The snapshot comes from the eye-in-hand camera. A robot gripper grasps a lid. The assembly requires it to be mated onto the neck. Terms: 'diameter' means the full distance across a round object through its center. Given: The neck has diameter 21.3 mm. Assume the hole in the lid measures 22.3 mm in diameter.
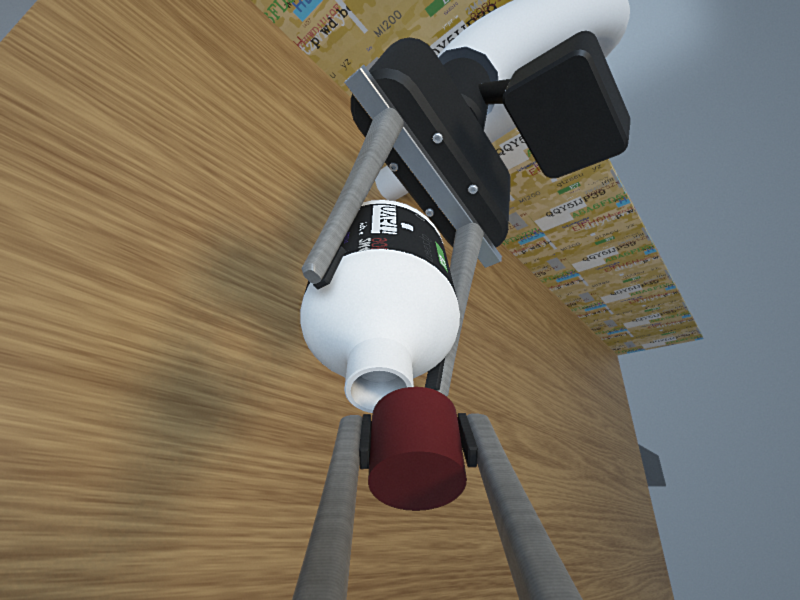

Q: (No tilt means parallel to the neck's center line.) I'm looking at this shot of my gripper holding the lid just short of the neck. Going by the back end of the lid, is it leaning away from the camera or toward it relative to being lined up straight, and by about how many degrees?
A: Toward the camera, 2°
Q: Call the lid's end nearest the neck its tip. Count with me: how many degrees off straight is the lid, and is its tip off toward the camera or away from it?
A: 2 degrees, away from the camera.
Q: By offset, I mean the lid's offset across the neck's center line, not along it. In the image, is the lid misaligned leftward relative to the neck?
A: No
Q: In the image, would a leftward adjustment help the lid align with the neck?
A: Yes
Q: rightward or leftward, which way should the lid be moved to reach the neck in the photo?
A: leftward
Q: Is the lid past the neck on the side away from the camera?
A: Yes
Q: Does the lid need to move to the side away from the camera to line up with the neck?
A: No
